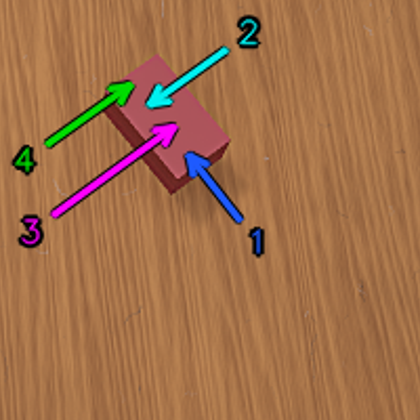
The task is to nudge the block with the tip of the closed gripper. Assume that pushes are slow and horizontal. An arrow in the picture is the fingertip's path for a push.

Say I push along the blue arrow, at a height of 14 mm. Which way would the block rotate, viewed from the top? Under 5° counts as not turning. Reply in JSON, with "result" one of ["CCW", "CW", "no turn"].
{"result": "no turn"}
